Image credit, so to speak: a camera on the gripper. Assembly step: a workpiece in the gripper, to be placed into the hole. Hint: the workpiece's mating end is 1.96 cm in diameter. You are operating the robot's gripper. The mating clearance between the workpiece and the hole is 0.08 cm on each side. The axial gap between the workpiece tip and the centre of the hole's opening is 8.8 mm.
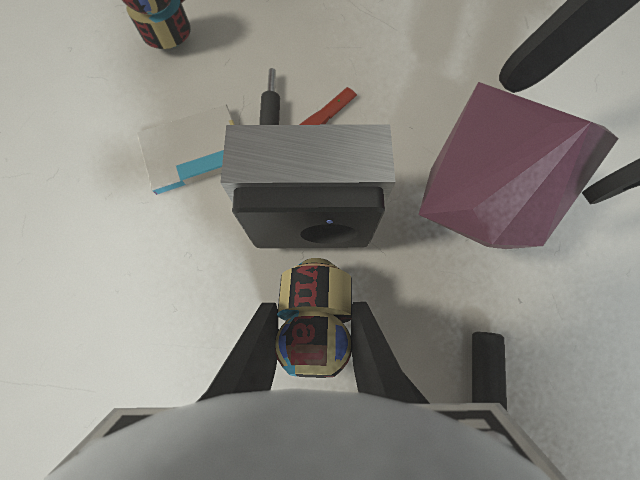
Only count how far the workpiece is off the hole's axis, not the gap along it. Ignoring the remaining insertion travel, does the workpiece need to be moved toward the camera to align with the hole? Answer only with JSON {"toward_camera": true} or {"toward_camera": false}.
{"toward_camera": true}
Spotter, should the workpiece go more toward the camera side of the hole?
Yes
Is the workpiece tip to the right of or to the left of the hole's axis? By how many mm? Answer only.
4 mm left
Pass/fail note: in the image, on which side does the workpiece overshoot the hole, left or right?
Left
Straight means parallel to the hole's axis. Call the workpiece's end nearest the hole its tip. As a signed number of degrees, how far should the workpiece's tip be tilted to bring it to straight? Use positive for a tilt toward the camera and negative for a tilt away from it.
+9°
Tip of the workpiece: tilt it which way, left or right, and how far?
2° to the left
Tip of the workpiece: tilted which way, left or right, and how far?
2° to the right
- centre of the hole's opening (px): (328, 234)
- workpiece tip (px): (317, 263)
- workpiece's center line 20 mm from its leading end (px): (314, 314)
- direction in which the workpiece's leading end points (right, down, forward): [0.03, -0.89, 0.46]
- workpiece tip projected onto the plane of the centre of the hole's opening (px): (317, 242)
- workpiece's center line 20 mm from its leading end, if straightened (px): (317, 316)
